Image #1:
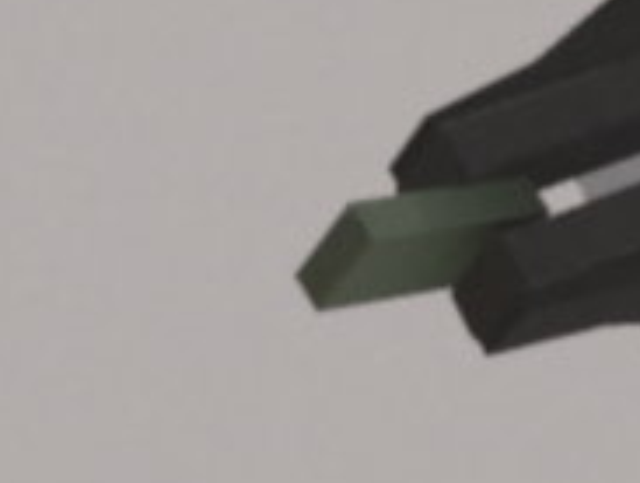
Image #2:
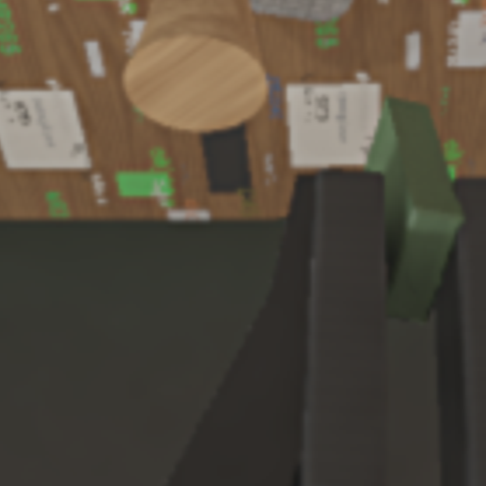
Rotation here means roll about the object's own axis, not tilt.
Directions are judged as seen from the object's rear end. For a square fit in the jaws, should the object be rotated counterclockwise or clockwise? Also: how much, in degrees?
Counterclockwise, 10 degrees
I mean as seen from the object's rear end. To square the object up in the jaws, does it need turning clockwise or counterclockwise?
Counterclockwise
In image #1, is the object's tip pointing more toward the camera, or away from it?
Toward
